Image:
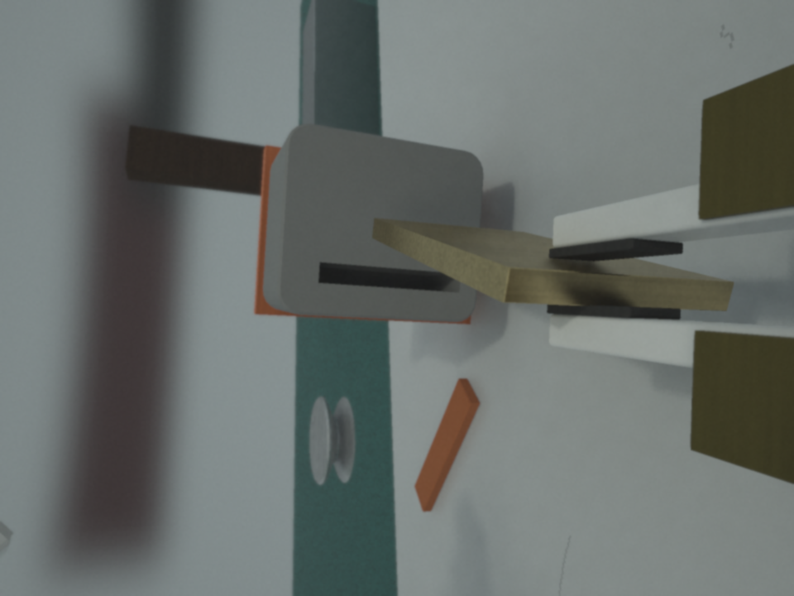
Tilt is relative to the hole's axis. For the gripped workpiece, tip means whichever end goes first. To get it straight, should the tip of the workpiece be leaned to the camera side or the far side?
Lean it 2.7° to the camera side.
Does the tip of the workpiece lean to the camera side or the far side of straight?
It leans to the far side, by 2.7°.
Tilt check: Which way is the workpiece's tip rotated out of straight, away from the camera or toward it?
The tip is rotated 2.7° away from the camera.
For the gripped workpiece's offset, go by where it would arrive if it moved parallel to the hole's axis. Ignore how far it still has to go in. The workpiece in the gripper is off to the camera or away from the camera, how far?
Away from the camera, 12.6 mm.
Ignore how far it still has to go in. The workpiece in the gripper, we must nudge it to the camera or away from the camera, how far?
To the camera, 12.6 mm.
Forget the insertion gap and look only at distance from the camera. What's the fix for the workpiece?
Move it toward the camera.
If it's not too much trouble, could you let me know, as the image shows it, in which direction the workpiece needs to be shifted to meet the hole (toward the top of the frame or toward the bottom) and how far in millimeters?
Toward the bottom of the frame, 11.6 mm
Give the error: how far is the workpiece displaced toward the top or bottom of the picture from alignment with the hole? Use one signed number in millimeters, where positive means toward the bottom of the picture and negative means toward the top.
-11.6 mm
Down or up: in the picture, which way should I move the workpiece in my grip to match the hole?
down
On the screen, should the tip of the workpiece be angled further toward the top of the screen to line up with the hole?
No
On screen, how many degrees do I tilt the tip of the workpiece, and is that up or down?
13.1°, down
